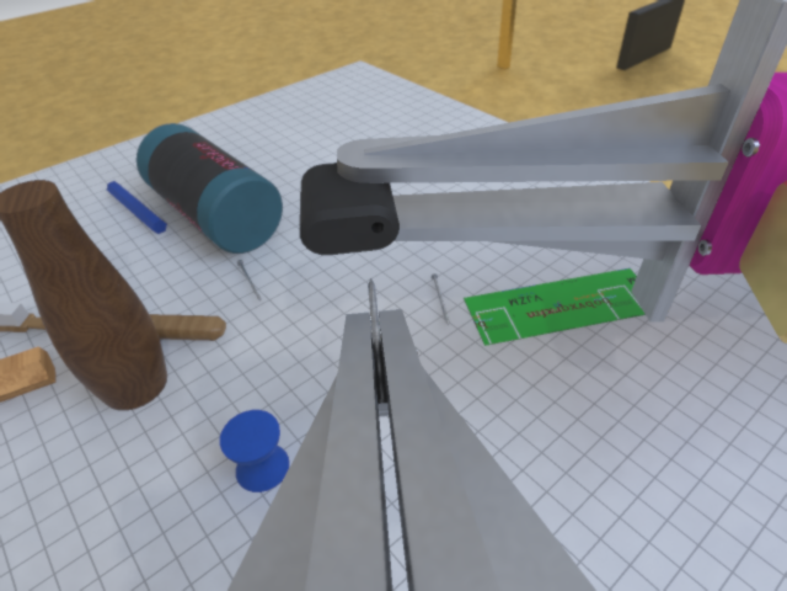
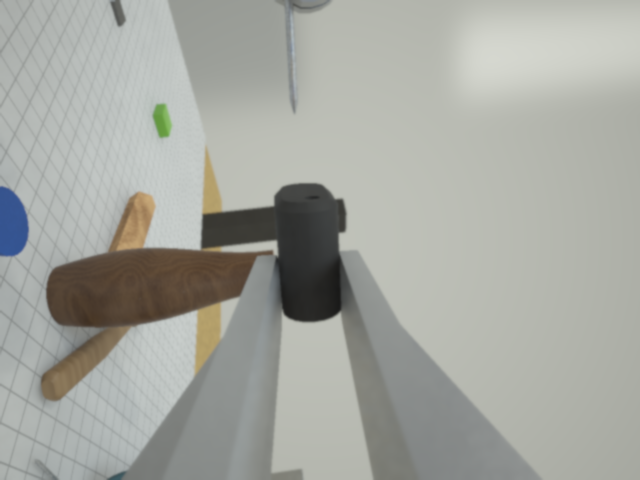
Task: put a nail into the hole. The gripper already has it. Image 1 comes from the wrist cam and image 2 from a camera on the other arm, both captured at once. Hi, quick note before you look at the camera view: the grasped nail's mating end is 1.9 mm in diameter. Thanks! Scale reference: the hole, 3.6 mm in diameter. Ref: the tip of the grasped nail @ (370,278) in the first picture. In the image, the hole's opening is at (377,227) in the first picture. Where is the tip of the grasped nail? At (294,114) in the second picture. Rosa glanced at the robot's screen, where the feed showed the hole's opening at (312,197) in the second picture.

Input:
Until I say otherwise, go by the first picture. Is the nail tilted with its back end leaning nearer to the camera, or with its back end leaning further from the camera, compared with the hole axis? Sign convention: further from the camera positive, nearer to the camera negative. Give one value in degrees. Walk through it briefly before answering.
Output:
Tip at (370,278)
30 mm back along its center line: (379,368)
If it were straight, that would be at (383,368)
The difference has a component of 1.0 px nearer to the camera
At about 3.28 px/mm, that's 1.0 / 3.28 = 0.3 mm
Its back end leans asin(0.3 / 30) = 1° that way, so its tip points further from the camera
Answer: -1

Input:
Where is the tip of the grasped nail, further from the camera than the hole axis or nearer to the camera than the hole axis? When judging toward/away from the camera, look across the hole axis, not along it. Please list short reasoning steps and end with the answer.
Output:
The first picture: tip at (370,278), hole at (377,227)
The second picture: tip at (294,114), hole at (312,197)
Let g be the gap along the axis, d the offset away from the first picture's camera, and s the offset to the right in the first picture
s ≈ -3.8 mm
In the first picture it looks 12.1 mm out along the axis: 0.55 g + 0.83 d + 0.02 s = 12.1
In the second picture it looks 18.7 mm out along the axis: 0.98 g - 0.03 d - 0.21 s = 18.7
Solving: g = 18.3 mm, d = 2.5 mm
Answer: Further

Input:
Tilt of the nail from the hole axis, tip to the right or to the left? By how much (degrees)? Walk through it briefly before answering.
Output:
Tip at (370,278)
30 mm back along its center line: (379,368)
If it were straight, that would be at (383,368)
The difference has a component of 3.6 px to the left
At about 4.85 px/mm, that's 3.6 / 4.85 = 0.7 mm
Its back end leans asin(0.7 / 30) = 1° that way, so its tip points to the right
Answer: 1 degree right

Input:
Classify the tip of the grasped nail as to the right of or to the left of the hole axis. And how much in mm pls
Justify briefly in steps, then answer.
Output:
Tip at (370,278), hole at (377,227)
Gap along the axis ≈ 18.4 mm
Pushed straight in, it lands at (365,237)
Its miss has a component of 13.9 px to the left
Scale that way ≈ 3.67 px/mm
Offset = 13.9 / 3.67 = 3.8 mm
Answer: 3.8 mm left

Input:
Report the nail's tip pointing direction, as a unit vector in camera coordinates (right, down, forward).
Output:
[-0.09, -0.64, 0.77]

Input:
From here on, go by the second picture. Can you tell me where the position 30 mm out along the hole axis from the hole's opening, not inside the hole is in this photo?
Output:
(304,56)

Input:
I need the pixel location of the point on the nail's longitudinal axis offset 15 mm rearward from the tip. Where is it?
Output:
(290,42)

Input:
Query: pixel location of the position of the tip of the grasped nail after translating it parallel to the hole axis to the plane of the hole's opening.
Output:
(299,195)
